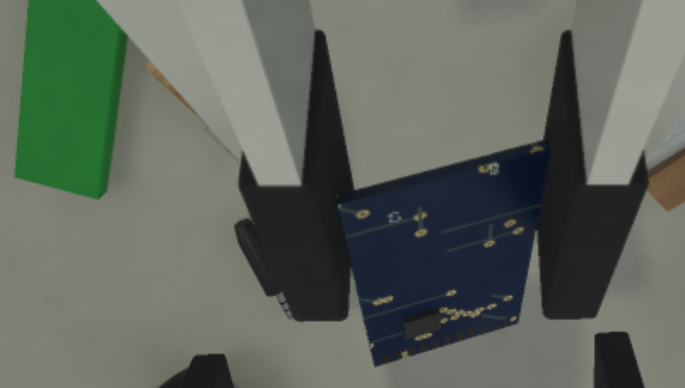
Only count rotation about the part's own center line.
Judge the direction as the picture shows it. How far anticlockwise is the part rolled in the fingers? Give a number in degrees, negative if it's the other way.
17
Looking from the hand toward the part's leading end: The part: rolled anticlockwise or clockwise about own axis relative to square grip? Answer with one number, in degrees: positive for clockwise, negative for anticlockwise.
-17
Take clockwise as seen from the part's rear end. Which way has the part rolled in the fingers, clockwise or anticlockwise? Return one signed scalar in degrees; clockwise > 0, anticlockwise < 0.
-17
